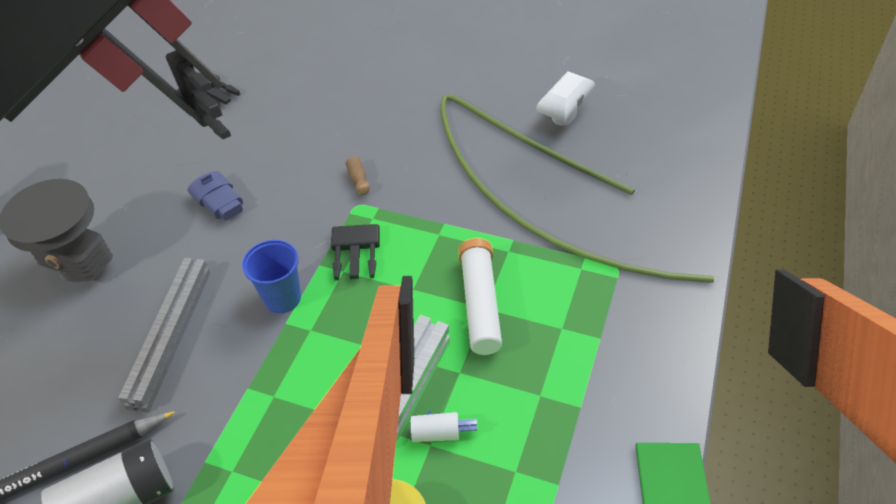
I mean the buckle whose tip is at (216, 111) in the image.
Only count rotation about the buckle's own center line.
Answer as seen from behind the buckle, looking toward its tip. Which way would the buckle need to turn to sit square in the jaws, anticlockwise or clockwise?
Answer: clockwise

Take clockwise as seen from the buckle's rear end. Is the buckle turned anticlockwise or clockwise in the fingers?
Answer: anticlockwise

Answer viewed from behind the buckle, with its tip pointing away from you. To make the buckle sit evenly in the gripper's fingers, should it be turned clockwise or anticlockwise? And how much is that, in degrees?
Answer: clockwise, 24°
